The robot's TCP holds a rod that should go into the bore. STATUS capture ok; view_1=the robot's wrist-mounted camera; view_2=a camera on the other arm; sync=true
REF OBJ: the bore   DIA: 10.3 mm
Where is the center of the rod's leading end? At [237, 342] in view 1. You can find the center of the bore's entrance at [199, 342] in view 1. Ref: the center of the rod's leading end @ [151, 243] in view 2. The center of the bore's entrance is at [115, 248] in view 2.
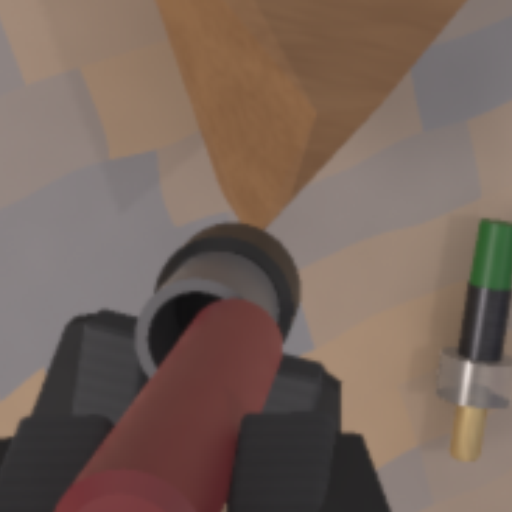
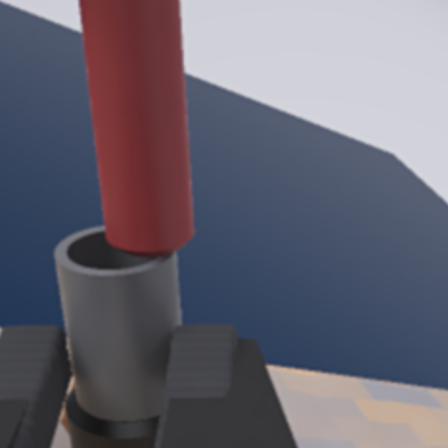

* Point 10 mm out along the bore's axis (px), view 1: [183, 365]
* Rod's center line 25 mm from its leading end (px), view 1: [201, 407]
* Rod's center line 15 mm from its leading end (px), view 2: [138, 100]
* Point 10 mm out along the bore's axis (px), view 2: [105, 155]
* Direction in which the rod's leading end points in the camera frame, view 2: [-0.01, 0.82, 0.57]
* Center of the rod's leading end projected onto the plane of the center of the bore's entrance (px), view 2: [151, 244]
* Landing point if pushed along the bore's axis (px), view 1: [237, 342]
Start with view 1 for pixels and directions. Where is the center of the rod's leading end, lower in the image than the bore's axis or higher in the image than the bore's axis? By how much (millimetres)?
0 mm
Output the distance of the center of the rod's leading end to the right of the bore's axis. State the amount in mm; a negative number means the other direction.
4
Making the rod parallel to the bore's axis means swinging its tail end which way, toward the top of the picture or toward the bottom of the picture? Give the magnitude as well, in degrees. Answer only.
0 deg
